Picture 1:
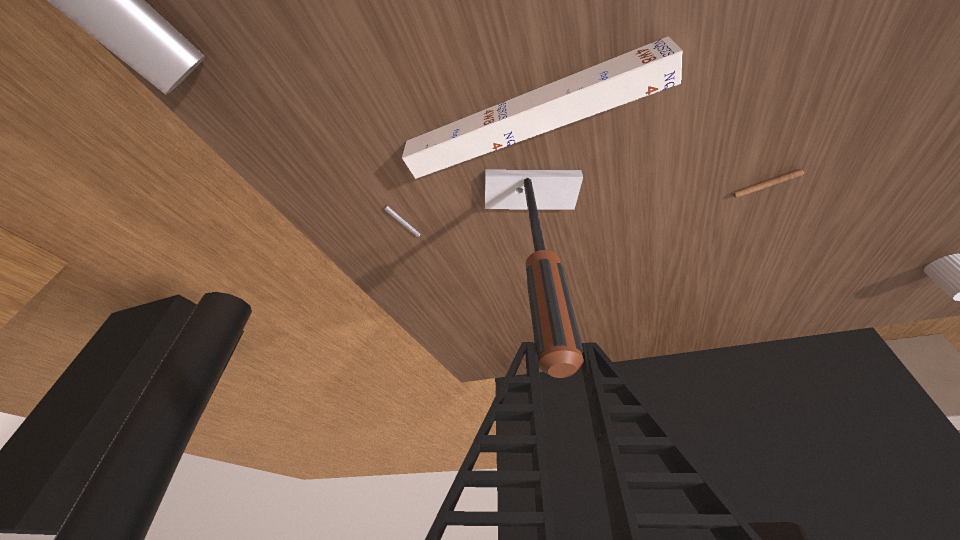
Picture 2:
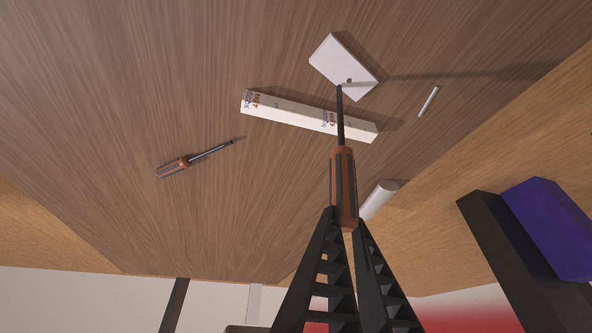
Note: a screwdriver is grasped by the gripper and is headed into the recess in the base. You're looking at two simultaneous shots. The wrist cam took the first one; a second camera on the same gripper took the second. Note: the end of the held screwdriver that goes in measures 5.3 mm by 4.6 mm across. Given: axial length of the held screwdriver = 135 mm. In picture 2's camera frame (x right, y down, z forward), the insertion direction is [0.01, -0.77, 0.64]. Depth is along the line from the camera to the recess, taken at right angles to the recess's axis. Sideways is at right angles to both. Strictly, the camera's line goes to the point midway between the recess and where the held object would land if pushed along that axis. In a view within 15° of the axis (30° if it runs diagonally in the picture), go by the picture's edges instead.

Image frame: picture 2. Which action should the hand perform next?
Tilt the screwdriver's tail end 6° to the right and 3° nearer to the camera, pivoting on its leading end. Move the screwdriver 10.2 mm to the right and 0.6 mm nearer to the camera. Then push it straight in.
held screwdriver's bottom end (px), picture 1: (527, 181)
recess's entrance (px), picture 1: (519, 190)
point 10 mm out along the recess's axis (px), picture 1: (520, 200)
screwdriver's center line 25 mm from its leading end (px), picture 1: (531, 202)
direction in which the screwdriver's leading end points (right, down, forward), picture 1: [0.01, -0.68, 0.73]
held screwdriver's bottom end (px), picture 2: (339, 86)
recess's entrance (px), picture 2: (349, 80)
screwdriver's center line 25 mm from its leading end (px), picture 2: (339, 104)
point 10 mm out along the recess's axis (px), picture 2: (351, 86)
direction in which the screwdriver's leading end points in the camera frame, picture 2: [0.09, -0.83, 0.56]
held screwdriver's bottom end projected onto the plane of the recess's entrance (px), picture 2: (338, 85)
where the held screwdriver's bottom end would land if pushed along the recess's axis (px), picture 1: (527, 179)

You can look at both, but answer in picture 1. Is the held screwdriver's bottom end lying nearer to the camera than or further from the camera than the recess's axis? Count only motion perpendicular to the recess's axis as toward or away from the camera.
nearer
